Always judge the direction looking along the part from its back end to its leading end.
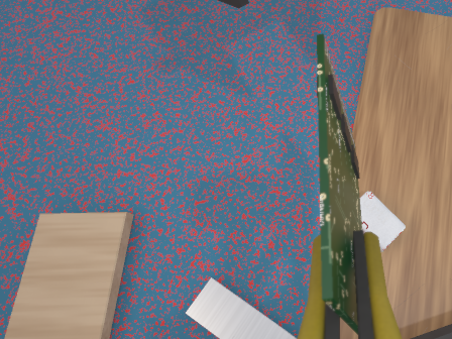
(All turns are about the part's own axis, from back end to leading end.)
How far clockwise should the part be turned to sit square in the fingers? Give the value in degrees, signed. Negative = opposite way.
10
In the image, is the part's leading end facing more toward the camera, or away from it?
Away
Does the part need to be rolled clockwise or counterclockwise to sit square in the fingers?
Clockwise
